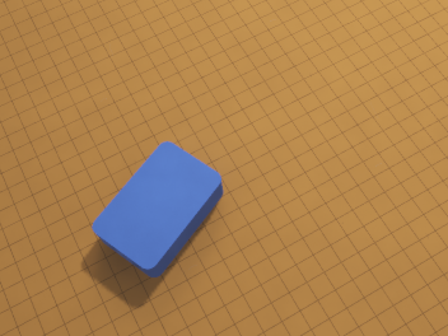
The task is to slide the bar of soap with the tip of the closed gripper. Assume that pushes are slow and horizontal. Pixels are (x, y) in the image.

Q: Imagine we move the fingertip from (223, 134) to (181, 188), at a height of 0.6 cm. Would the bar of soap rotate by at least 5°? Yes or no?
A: No

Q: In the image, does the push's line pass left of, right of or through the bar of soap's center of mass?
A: Through it

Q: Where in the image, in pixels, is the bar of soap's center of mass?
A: (160, 208)

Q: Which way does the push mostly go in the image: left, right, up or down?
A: down
